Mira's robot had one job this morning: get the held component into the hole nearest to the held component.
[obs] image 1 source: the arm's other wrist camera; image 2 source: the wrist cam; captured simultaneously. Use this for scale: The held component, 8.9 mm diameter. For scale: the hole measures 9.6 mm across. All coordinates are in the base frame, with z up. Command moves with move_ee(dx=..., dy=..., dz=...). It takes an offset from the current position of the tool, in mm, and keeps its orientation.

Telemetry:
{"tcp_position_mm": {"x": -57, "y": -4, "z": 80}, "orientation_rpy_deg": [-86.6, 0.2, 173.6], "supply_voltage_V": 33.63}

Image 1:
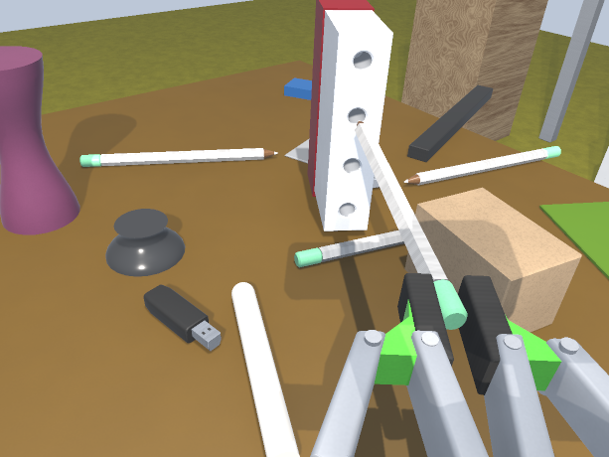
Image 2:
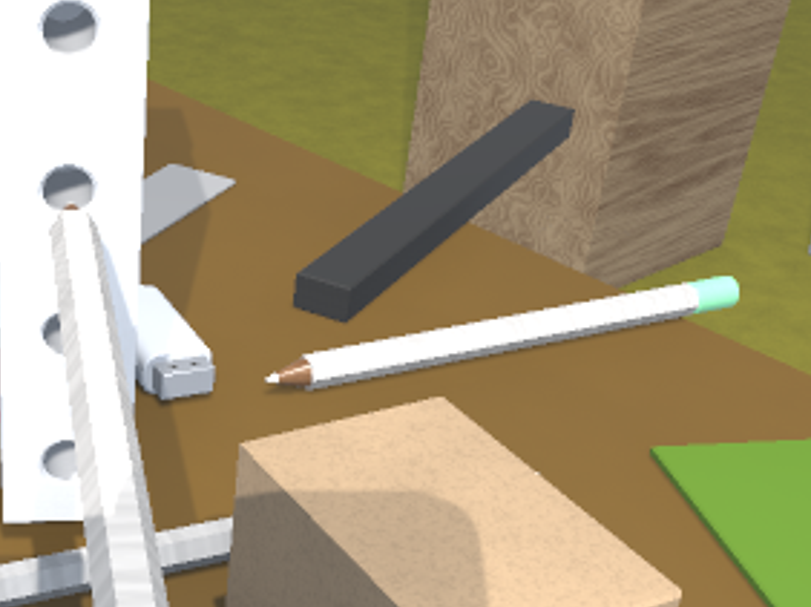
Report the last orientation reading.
[-86.6, 0.2, 173.6]
